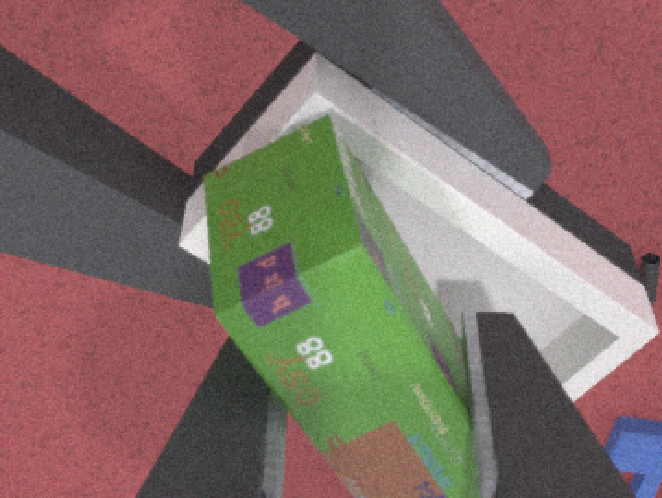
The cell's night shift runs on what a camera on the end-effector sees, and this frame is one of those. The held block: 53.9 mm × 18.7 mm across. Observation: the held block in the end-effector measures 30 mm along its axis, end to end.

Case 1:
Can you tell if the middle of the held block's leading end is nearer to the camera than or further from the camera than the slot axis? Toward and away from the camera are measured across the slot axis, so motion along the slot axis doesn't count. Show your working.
Leading end at [353, 280], slot at [428, 292]
Gap along the axis ≈ 2.9 mm
Pushed straight in, it lands at [353, 268]
Its miss has a component of 27.6 px nearer to the camera
Scale that way ≈ 5.31 px/mm
Offset = 27.6 / 5.31 = 5.2 mm
Final answer: Nearer
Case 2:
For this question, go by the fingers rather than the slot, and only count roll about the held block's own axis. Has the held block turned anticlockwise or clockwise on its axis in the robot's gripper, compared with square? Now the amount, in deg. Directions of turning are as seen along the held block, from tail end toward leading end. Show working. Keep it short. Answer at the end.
Across its leading end, its midline runs from [299, 305] to [407, 254]
Square in the fingers, that would run from [293, 287] to [412, 273]
So it's rolled about 24° anticlockwise
Final answer: 24° anticlockwise
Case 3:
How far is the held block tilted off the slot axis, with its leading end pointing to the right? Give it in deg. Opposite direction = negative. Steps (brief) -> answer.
Leading end at [353, 280]
30 mm back along its center line: [388, 426]
If it were straight, that would be at [354, 428]
The difference has a component of 33.8 px to the right
At about 8.02 px/mm, that's 33.8 / 8.02 = 4.2 mm
Its tail end leans asin(4.2 / 30) = 8° that way, so its leading end points to the left
Final answer: -8
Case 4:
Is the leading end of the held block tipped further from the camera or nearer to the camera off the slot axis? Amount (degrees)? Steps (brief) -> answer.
If it were straight, the held block would be seen about 38° from end-on
It's seen about 39° from end-on
Its tail end leans 39 - 38 = 1° further from the camera, so its leading end points nearer to the camera
Final answer: 1° nearer
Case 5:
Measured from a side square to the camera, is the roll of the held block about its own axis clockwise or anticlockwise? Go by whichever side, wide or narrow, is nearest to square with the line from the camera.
Anticlockwise
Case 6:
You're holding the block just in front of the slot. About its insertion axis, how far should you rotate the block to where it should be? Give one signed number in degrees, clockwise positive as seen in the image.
-25°
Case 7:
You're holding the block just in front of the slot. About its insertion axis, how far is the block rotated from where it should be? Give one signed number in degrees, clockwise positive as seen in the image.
+25°
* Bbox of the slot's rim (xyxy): [221, 133, 620, 422]
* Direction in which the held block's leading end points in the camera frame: [-0.17, -0.59, 0.79]
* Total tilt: 8°
